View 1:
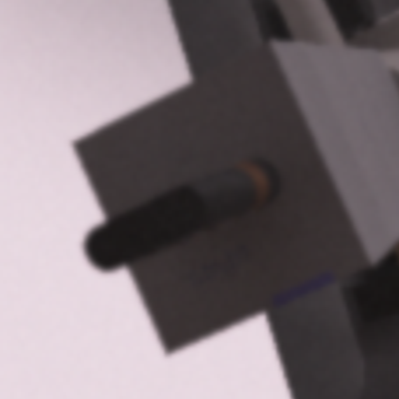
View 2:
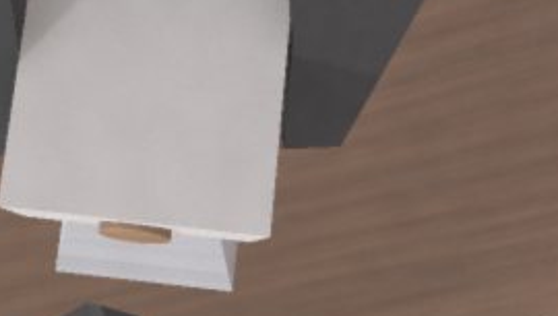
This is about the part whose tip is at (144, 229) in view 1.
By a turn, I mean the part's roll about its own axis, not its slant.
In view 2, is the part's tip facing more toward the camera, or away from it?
away
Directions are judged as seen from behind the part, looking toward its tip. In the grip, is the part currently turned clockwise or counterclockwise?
clockwise
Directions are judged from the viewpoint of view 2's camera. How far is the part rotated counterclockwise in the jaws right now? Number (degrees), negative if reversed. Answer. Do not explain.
-8
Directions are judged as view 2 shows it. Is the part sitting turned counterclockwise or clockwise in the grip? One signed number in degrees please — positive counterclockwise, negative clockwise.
-8
